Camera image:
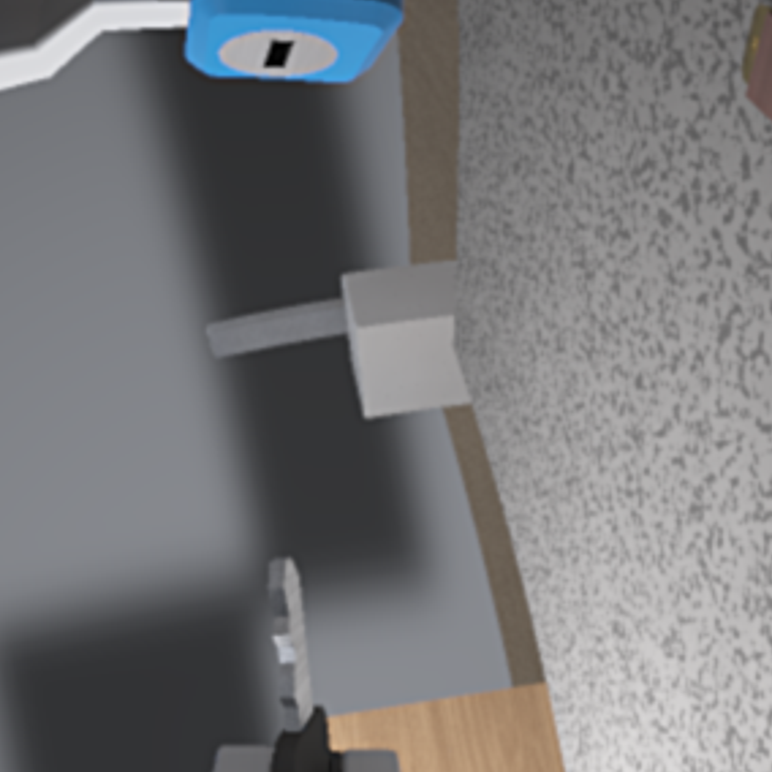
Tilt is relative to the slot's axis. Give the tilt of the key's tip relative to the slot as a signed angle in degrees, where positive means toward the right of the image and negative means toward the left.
-7°
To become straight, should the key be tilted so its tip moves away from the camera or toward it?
It should be tilted so its tip moves toward the camera.
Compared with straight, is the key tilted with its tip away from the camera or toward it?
It's tilted with its tip away from the camera.
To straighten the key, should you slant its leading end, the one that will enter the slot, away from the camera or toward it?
toward
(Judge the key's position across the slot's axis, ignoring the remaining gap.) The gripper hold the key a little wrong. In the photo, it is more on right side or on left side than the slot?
Right side
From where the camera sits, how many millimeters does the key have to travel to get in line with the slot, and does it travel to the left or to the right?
1.3 mm, to the left
